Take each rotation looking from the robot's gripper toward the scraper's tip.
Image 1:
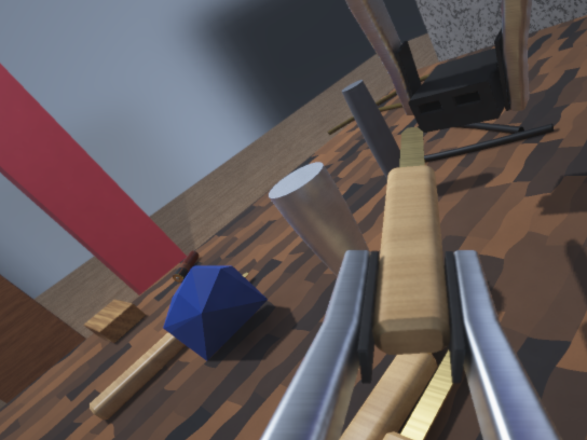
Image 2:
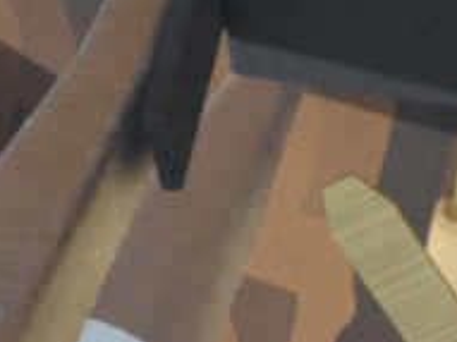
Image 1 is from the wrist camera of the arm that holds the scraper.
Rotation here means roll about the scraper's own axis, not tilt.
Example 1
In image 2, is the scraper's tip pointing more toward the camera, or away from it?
Toward

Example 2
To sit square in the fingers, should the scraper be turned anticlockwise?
No
